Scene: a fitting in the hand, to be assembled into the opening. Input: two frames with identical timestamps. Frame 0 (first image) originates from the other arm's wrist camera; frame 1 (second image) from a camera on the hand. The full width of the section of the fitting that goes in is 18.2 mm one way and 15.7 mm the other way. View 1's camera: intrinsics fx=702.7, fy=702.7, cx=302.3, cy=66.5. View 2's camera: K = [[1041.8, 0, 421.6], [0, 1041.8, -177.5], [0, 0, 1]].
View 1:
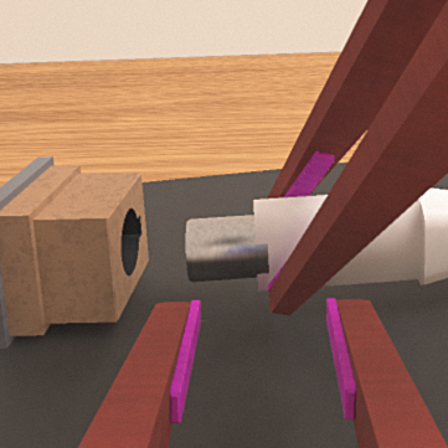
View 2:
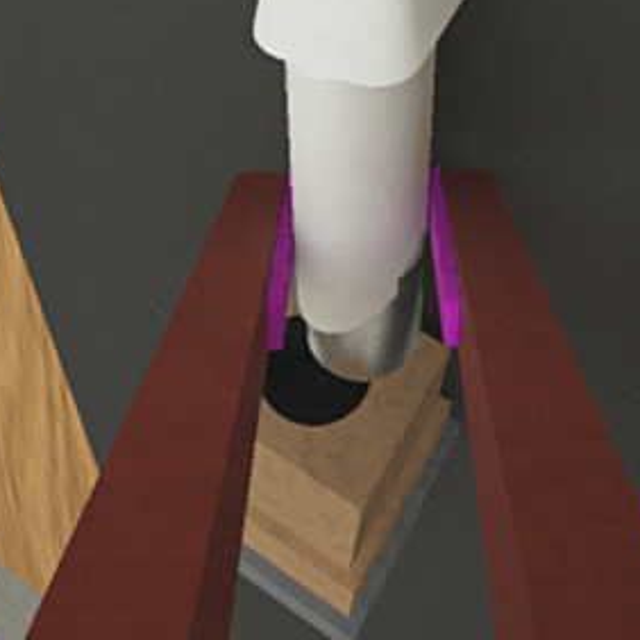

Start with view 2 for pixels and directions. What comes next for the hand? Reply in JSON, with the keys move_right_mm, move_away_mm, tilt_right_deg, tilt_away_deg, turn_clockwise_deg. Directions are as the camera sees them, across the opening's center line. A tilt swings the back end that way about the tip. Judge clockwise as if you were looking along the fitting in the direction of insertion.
{"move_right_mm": -6.2, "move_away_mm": 3.1, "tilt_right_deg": 6, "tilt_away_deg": -2, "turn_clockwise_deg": 4}

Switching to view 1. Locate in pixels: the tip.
[188, 250]

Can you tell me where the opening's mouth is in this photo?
[130, 241]

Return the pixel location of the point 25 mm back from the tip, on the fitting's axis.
[286, 243]

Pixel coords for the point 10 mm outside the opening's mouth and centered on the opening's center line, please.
[167, 240]

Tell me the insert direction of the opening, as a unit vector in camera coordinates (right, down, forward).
[-1.00, 0.03, 0.03]

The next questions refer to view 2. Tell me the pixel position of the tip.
[363, 328]

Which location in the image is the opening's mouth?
[315, 365]

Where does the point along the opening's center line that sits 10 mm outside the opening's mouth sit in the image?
[319, 328]

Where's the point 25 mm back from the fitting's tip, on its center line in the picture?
[364, 209]

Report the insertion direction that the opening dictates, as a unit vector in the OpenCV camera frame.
[-0.13, 0.82, 0.55]

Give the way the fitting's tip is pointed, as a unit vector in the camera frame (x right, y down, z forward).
[-0.03, 0.86, 0.51]

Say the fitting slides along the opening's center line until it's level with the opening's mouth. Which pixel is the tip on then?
[353, 392]

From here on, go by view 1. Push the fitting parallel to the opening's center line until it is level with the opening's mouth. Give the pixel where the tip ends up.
[123, 252]

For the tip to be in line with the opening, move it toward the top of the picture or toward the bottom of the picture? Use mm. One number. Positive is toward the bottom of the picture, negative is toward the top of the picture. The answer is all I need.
-3

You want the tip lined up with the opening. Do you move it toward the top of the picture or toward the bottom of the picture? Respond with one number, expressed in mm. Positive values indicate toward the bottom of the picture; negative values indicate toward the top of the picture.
-3

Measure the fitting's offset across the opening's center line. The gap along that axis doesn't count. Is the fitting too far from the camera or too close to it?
Too close to the camera, by 6 mm.

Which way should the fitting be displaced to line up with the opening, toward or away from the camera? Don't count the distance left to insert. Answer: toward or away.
away
